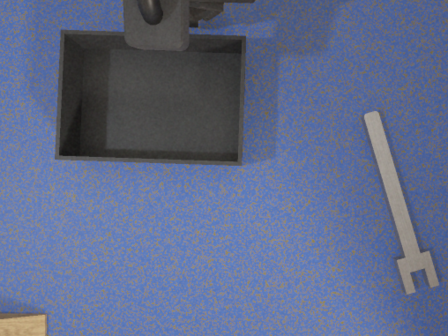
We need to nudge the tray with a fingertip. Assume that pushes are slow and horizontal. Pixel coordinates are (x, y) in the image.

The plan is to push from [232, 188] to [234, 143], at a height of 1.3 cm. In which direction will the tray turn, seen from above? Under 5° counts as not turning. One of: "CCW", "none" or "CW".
CCW
